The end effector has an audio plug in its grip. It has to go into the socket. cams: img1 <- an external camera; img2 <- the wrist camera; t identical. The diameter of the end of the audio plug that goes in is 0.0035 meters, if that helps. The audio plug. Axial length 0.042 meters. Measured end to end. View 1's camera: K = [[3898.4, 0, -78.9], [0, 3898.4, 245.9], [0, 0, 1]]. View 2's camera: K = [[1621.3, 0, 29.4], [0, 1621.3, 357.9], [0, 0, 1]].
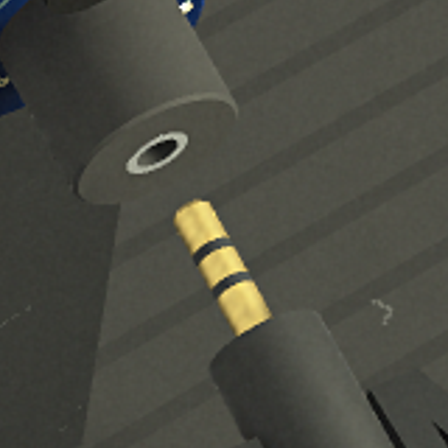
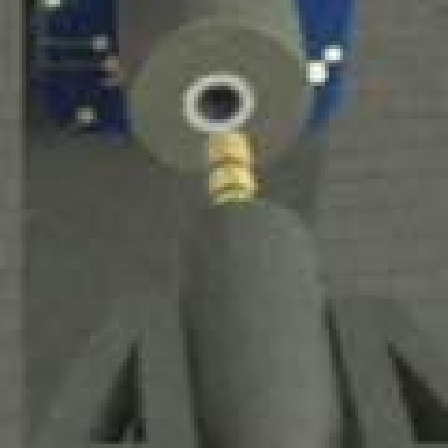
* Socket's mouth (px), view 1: (157, 152)
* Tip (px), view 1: (188, 208)
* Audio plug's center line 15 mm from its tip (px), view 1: (269, 355)
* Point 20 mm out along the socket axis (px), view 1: (266, 345)
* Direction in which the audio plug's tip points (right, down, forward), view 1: [-0.42, -0.81, 0.40]
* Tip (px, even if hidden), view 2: (224, 144)
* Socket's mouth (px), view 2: (218, 103)
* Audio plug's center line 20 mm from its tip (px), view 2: (246, 306)
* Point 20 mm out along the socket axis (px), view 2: (241, 254)
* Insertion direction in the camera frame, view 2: [0.00, -0.68, 0.74]
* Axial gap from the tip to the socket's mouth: 5.9 mm
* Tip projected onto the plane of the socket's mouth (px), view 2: (218, 103)
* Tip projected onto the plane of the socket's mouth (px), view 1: (157, 152)
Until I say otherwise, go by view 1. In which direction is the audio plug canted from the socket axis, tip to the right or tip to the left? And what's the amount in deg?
0°
